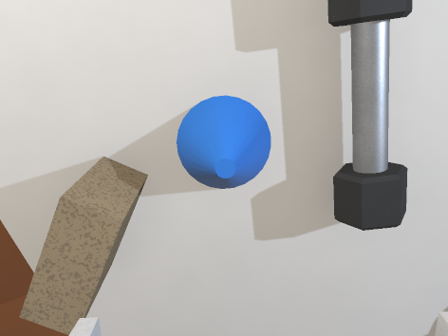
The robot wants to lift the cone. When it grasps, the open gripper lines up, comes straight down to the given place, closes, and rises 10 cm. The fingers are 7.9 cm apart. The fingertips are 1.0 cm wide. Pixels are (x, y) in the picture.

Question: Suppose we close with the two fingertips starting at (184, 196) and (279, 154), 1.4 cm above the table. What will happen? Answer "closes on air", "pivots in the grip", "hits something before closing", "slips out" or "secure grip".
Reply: slips out
